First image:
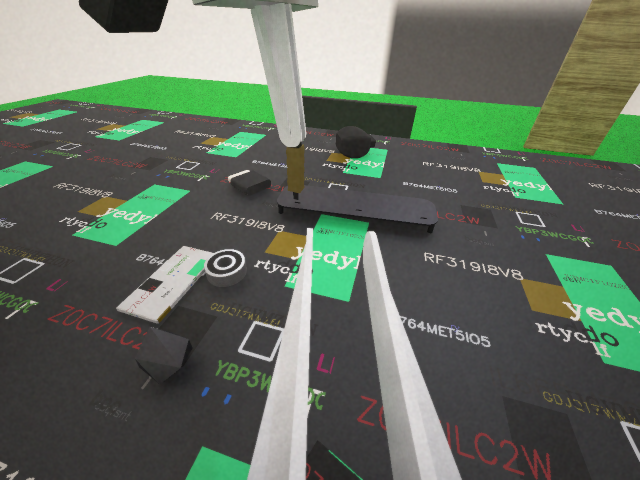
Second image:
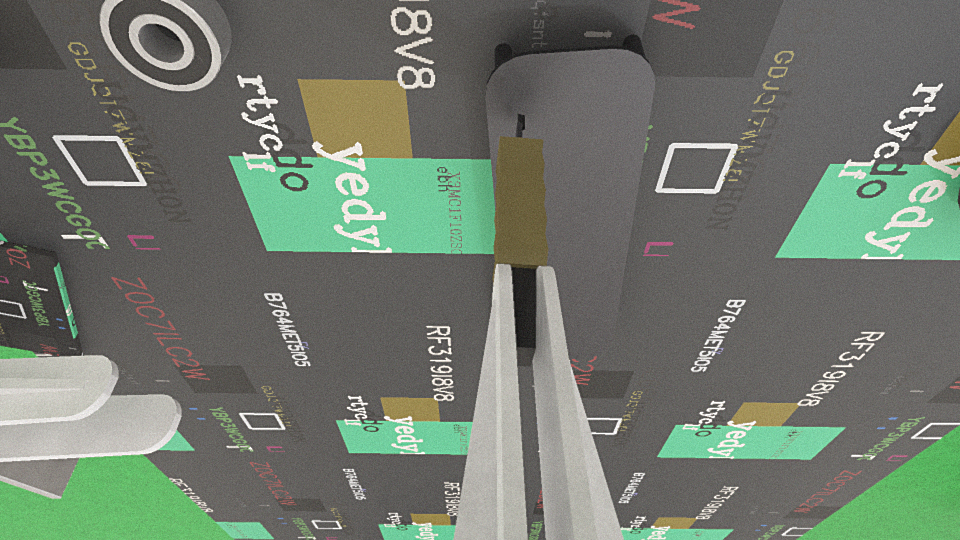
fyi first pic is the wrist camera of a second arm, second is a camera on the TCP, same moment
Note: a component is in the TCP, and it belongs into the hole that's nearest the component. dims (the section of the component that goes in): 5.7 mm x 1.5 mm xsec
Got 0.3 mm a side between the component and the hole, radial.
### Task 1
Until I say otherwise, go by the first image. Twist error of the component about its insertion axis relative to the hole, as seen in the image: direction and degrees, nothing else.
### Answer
clockwise 8.6°
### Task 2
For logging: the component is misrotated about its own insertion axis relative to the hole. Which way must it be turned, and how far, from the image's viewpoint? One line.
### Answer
counterclockwise 8.6 degrees
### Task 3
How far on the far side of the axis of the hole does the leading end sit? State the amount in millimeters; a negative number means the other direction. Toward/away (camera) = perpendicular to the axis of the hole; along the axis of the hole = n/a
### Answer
0
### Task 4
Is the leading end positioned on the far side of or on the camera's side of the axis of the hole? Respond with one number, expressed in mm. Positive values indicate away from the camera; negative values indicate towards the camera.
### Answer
0
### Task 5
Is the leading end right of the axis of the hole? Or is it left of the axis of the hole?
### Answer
Left
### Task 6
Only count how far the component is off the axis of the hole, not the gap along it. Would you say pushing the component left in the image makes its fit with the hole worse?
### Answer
Yes
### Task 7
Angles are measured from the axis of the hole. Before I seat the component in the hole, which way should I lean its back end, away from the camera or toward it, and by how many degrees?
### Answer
Away from the camera, by 1.7 degrees.
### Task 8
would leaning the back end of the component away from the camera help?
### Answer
yes
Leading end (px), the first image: (296,199)
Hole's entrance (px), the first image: (297,202)
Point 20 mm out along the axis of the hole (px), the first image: (297,184)
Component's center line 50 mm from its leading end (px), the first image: (295,150)
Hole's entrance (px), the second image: (521,122)
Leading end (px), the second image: (518,128)
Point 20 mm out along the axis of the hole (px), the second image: (523,168)
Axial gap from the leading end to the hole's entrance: 4 mm
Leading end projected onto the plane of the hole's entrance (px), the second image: (518,119)
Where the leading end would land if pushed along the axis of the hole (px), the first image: (296,202)
